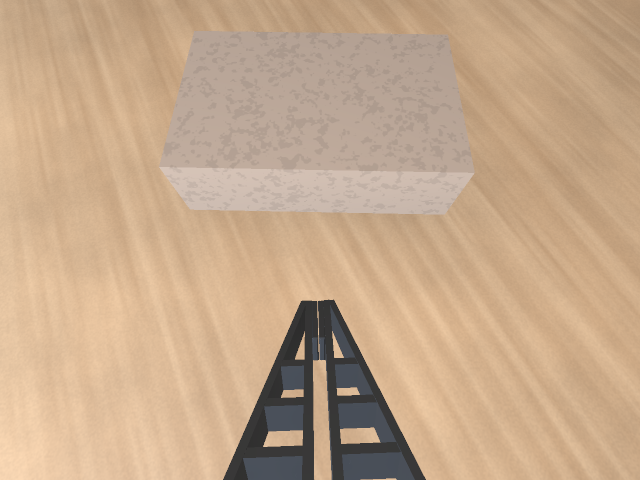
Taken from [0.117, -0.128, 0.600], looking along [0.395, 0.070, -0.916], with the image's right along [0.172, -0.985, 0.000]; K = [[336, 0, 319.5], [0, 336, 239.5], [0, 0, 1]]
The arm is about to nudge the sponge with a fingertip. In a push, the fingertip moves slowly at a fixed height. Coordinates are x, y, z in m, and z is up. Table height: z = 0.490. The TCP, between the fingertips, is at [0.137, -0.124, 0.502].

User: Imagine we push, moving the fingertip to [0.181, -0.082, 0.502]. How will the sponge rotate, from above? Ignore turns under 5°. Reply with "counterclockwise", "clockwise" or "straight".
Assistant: clockwise

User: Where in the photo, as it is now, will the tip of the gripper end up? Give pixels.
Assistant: [223, 168]

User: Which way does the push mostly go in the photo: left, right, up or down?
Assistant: up

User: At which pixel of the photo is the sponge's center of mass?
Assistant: [318, 122]

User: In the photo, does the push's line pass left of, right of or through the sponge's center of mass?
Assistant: Left of it

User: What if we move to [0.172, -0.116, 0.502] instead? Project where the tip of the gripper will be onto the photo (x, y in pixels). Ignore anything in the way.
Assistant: [311, 203]

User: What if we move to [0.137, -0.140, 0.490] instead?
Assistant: [368, 328]

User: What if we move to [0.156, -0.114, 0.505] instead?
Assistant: [297, 242]
